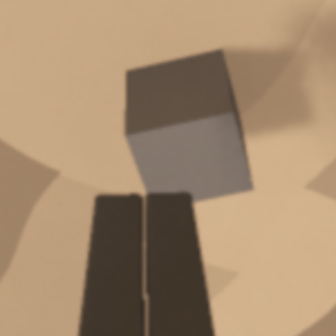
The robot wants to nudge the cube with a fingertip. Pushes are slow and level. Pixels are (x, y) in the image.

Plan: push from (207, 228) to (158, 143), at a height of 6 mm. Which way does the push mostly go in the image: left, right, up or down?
up

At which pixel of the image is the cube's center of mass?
(188, 128)

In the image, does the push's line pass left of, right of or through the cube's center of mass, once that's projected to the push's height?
Left of it

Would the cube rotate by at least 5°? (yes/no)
yes
